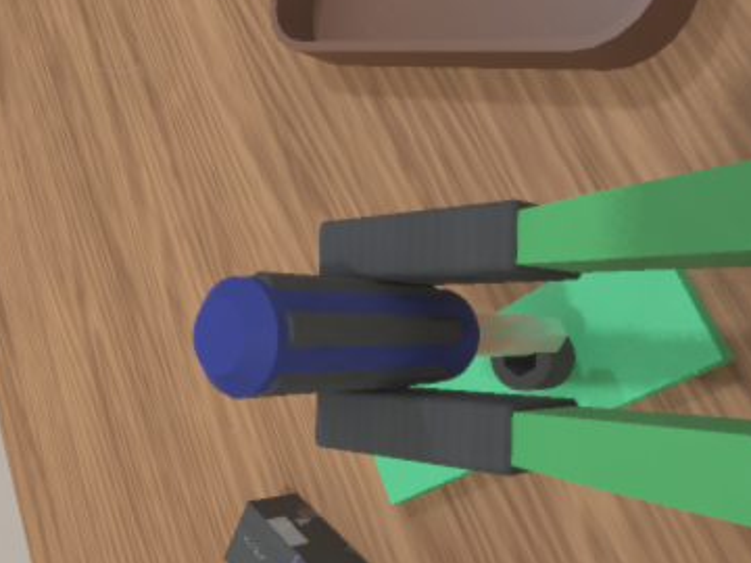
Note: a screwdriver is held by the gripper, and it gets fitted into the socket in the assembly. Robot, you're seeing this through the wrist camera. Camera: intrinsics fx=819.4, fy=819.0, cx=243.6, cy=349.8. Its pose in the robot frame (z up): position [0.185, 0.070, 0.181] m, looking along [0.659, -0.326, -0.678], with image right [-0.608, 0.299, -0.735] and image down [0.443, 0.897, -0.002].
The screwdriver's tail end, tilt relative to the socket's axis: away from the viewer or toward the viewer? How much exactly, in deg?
0°

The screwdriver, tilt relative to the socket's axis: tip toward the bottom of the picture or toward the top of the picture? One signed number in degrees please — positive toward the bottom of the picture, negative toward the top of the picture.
-1

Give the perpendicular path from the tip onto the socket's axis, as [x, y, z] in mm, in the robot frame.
[10.5, 0.1, 0.0]

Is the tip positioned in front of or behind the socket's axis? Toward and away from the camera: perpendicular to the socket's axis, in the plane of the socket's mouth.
in front

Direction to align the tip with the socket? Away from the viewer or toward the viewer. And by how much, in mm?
away, 9 mm

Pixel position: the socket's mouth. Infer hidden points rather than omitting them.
(519, 357)

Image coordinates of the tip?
(549, 334)

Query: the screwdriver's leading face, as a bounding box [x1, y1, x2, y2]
[534, 319, 564, 349]

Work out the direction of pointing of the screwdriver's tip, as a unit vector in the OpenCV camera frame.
[0.73, -0.02, 0.68]

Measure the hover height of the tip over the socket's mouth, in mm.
5 mm

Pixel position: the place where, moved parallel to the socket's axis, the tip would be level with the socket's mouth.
(561, 334)

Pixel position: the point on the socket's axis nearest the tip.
(507, 357)

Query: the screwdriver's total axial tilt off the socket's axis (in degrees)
1°

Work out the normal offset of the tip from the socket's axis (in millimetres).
10 mm
